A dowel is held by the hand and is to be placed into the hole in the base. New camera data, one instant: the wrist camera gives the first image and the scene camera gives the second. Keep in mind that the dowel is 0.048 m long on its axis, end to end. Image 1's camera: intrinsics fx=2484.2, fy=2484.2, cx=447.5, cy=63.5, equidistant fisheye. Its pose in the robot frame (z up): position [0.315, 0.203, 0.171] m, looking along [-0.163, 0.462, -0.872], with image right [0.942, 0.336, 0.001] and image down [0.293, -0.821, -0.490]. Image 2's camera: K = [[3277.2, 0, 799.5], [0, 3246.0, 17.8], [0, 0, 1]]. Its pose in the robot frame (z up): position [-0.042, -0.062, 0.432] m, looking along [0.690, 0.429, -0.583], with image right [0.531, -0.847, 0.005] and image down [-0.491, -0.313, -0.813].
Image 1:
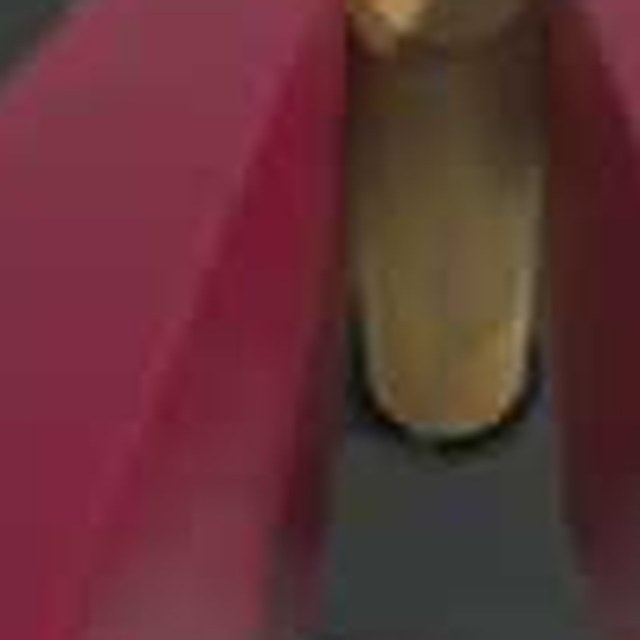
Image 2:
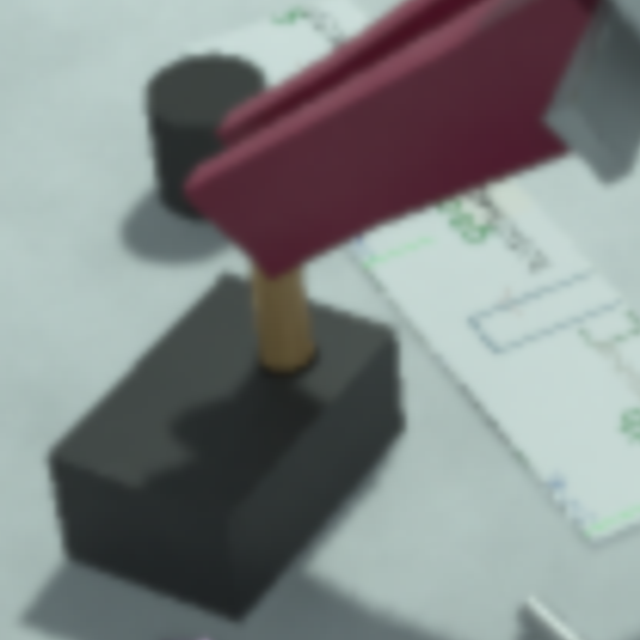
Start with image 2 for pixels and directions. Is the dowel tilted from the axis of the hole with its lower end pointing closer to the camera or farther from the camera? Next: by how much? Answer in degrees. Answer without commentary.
0°
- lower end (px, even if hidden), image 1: (445, 369)
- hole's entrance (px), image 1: (445, 372)
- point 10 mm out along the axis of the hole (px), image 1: (445, 308)
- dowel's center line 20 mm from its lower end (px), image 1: (446, 231)
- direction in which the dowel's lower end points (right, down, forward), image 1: [0.00, 0.49, 0.87]
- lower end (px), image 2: (287, 356)
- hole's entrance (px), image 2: (287, 357)
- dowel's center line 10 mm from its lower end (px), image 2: (282, 315)
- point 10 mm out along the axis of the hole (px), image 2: (283, 316)
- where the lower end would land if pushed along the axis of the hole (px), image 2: (287, 357)
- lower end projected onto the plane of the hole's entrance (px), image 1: (445, 370)
